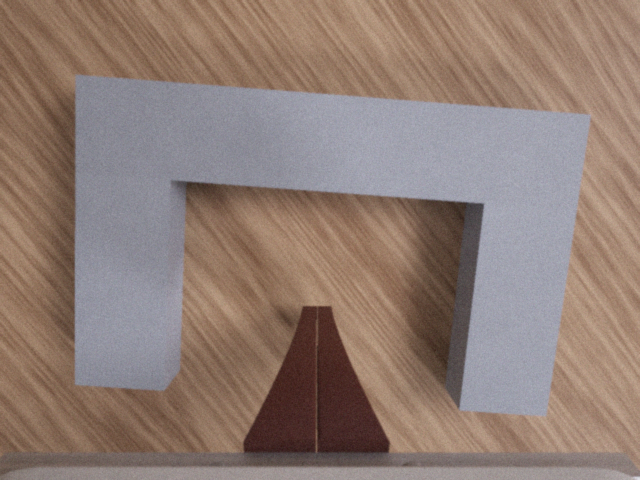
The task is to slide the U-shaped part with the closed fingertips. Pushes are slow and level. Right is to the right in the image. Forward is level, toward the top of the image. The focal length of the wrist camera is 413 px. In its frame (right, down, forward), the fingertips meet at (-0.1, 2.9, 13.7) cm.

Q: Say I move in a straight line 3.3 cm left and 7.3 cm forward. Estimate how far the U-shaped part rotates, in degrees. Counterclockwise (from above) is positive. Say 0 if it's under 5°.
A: -15

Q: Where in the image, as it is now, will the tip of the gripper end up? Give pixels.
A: (211, 97)

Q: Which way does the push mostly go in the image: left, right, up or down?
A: up

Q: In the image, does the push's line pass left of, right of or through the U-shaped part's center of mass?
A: Left of it

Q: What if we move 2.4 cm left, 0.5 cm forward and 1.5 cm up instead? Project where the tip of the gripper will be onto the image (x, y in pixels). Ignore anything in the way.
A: (234, 325)

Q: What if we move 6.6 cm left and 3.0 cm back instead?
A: (123, 413)
